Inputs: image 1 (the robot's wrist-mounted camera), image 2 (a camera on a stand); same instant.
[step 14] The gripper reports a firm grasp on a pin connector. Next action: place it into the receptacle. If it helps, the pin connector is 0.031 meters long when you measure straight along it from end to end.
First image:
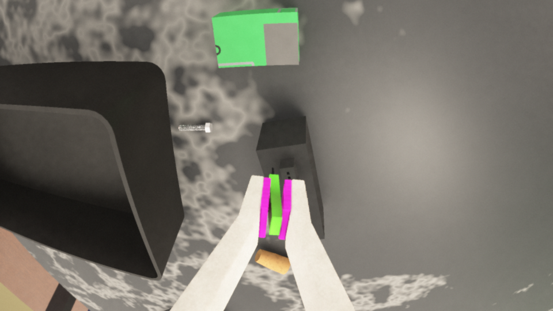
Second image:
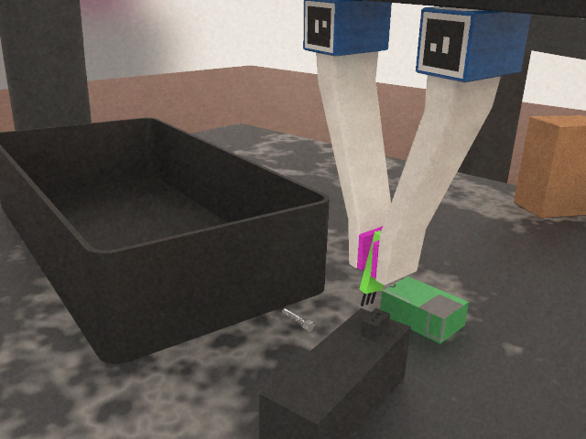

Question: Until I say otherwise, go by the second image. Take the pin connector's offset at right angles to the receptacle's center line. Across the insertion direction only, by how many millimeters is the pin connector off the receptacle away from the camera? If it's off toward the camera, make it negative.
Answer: +7 mm
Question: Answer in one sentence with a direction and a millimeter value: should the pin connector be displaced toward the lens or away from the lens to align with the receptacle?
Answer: It should be displaced 7 mm toward the lens.
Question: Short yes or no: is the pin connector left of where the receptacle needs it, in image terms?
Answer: Yes
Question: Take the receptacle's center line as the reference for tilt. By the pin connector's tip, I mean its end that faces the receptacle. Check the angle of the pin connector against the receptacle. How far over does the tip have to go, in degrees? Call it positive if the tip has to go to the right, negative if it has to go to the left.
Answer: +8.9°
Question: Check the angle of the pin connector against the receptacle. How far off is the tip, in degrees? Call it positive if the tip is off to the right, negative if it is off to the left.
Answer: -8.9°
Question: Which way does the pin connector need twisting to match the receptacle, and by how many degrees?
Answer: Counterclockwise, 20.4°
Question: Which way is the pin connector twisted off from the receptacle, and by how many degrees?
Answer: Clockwise, 20.4°
